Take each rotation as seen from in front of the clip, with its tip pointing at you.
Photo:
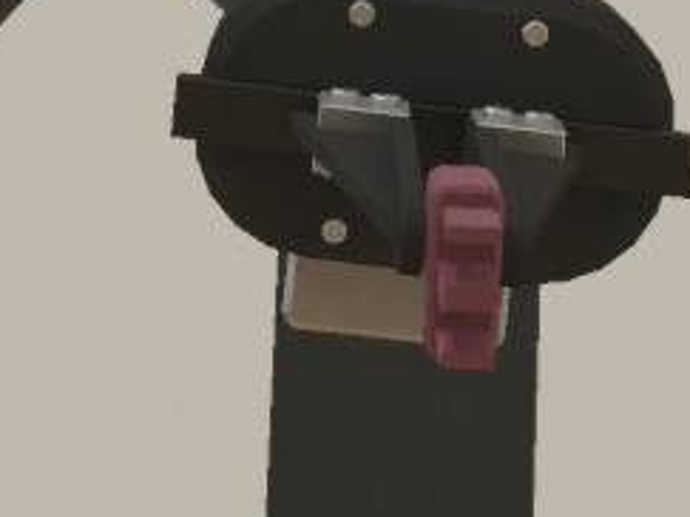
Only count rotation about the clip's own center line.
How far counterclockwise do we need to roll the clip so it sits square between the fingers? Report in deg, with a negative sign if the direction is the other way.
-4
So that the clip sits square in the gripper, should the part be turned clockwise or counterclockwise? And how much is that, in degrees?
4° clockwise
